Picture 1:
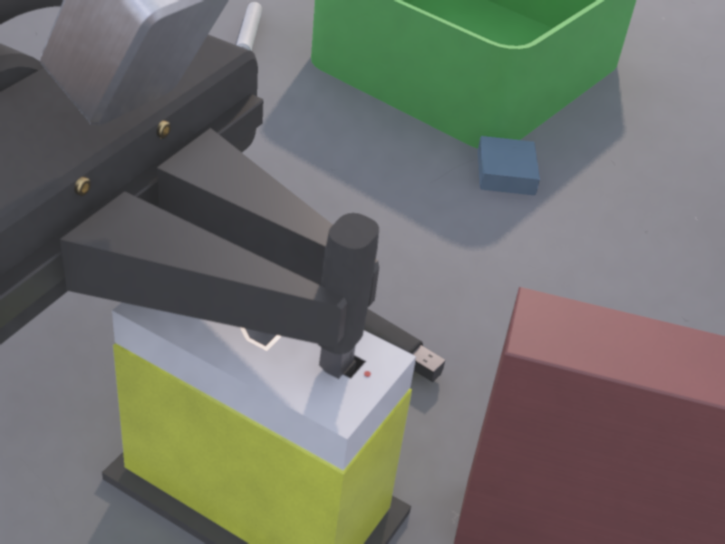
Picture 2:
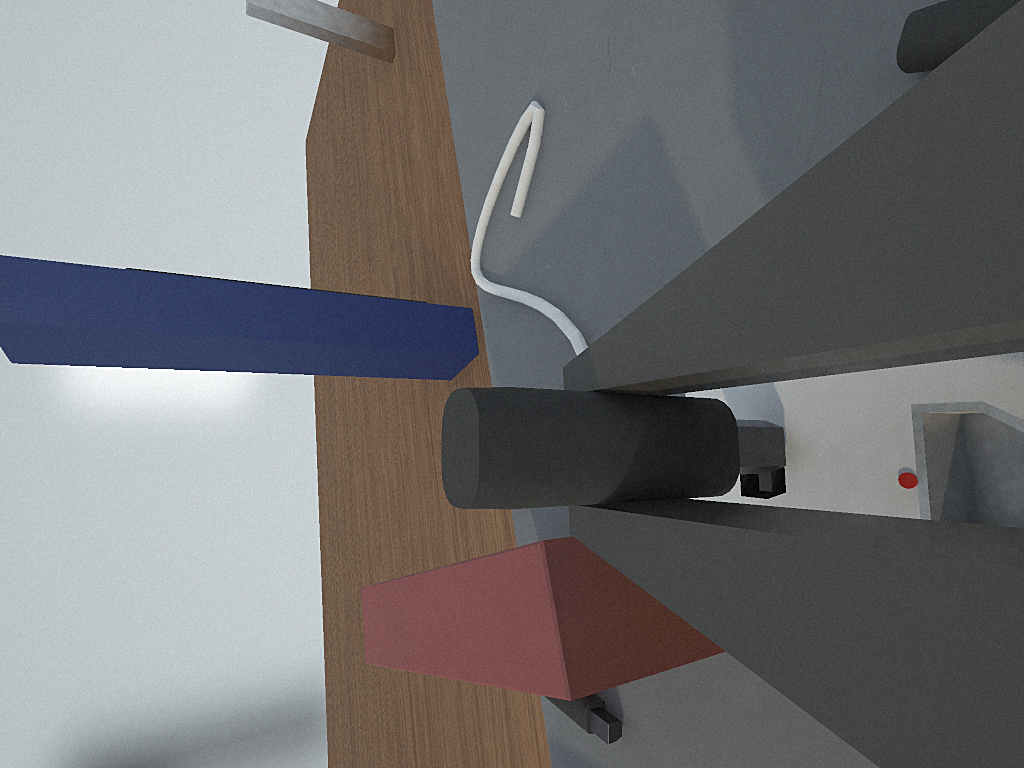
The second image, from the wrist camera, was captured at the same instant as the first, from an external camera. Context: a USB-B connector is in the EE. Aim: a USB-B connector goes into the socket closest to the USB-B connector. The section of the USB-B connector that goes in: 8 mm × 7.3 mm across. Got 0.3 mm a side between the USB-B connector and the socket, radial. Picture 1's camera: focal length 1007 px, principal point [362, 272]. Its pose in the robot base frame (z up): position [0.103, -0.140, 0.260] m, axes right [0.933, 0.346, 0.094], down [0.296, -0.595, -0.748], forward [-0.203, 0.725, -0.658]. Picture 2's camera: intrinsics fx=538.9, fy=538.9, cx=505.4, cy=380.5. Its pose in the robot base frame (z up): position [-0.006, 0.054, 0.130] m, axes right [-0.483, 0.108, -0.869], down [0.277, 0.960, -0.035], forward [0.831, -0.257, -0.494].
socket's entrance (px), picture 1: [347, 363]
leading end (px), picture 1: [334, 365]
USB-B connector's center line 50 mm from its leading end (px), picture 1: [353, 232]
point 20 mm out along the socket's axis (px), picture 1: [353, 313]
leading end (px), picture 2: [764, 446]
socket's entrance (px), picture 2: [761, 470]
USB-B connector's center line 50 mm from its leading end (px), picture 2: [463, 447]
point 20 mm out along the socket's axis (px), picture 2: [669, 477]
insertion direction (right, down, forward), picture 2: [0.87, 0.03, 0.49]
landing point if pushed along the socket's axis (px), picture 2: [770, 446]
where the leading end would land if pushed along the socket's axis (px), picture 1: [334, 369]

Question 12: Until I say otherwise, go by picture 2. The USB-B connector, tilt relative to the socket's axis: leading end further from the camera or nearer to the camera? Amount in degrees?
nearer, 2°

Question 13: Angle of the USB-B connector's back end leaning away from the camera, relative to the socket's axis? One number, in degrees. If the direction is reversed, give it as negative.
+2

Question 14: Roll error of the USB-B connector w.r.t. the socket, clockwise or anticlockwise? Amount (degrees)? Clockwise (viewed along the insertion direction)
anticlockwise, 2°

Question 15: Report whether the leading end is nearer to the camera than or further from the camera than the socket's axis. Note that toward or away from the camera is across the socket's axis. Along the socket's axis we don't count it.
nearer

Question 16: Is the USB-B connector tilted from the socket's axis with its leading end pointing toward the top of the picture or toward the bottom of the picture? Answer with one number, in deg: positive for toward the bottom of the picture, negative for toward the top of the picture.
+2

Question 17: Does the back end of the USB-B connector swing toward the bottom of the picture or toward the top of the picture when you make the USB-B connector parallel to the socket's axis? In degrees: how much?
down, 2°

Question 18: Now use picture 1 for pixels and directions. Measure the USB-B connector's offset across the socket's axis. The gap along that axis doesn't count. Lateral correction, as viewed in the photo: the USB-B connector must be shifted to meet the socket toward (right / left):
Right

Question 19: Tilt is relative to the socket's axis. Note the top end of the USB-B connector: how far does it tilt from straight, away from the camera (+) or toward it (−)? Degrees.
-2°
